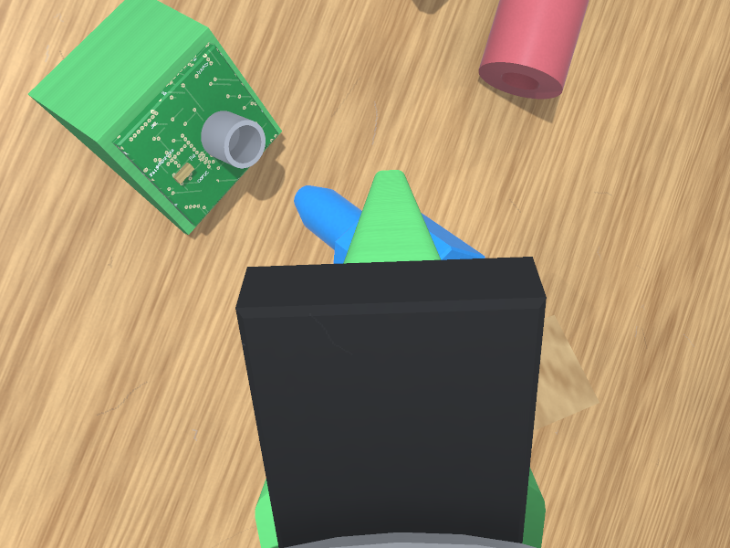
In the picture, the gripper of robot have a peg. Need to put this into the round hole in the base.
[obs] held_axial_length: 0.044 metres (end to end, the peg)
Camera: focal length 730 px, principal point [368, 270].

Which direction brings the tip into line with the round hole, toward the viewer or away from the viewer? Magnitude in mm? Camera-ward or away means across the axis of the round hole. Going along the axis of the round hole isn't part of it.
10 mm away

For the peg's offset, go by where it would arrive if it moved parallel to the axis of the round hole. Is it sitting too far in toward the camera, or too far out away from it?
Too far in toward the camera

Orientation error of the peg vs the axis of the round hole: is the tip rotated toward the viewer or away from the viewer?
Toward

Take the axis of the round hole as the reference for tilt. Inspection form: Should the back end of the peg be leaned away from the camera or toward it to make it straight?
The back end should be leaned 3° toward the camera.

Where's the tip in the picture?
[304, 197]

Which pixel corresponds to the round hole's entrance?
[245, 144]

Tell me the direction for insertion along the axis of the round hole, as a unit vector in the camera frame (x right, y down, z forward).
[-0.68, -0.35, 0.65]

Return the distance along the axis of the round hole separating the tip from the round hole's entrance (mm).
41

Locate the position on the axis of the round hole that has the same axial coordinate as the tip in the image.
[344, 186]

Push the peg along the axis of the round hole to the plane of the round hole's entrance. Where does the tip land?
[207, 151]
